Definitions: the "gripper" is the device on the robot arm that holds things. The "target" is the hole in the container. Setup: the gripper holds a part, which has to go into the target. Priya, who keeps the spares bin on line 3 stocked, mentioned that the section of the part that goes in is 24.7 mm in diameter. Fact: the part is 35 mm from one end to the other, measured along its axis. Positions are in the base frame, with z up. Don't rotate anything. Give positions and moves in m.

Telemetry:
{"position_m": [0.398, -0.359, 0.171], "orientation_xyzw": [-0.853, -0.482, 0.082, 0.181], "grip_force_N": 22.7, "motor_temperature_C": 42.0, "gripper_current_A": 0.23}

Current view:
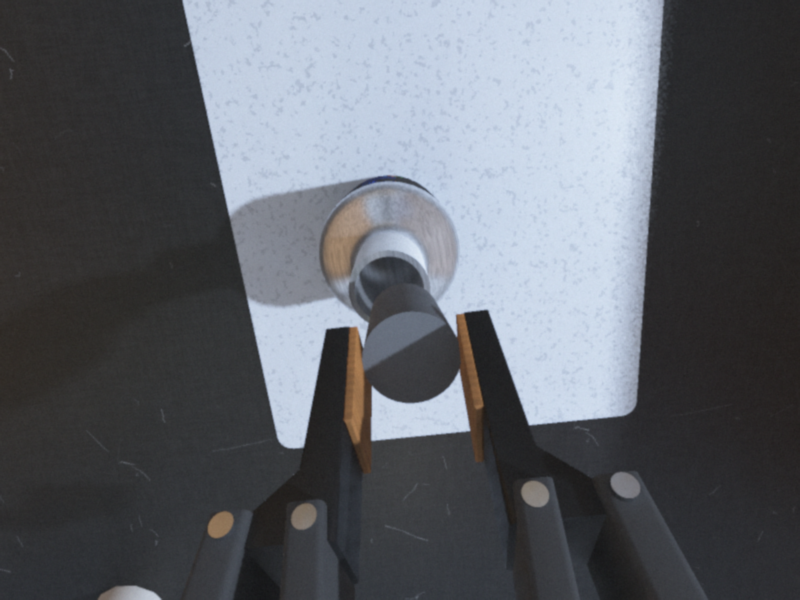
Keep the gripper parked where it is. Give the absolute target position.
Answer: [0.398, -0.359, 0.171]
